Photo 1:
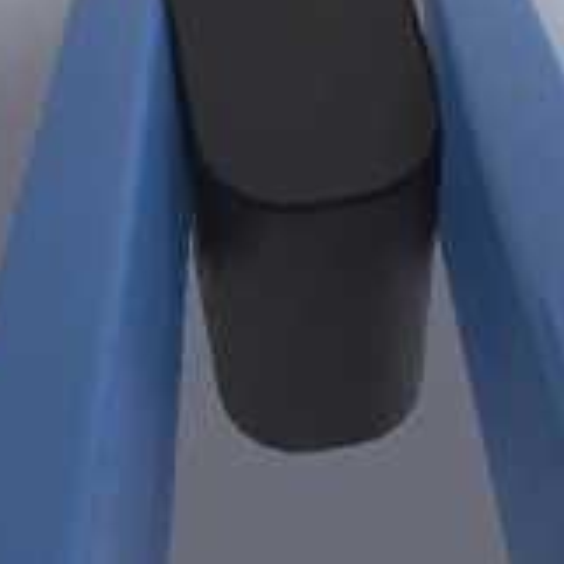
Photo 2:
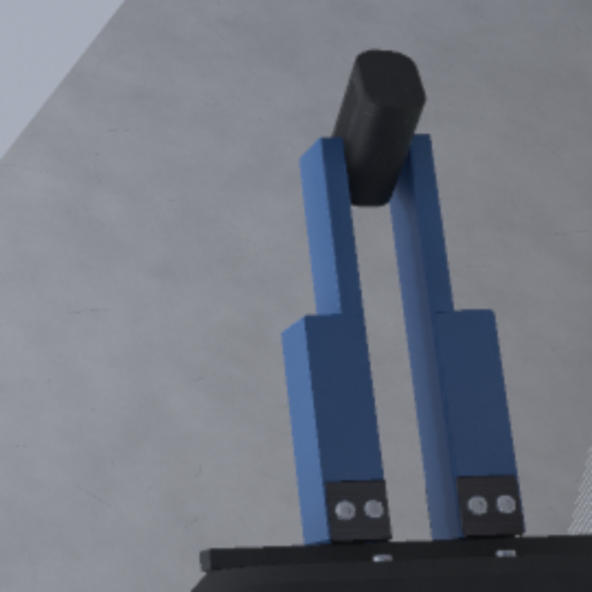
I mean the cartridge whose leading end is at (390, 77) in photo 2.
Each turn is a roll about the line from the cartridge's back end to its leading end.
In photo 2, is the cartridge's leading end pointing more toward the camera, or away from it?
toward
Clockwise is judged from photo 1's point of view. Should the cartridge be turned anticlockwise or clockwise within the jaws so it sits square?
clockwise
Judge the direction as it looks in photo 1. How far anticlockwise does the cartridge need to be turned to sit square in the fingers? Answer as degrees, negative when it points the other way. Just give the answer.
-7
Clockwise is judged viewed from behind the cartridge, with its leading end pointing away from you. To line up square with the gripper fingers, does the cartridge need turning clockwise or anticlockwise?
clockwise
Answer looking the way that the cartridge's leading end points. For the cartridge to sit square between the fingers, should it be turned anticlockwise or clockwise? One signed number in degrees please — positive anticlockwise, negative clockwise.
-7
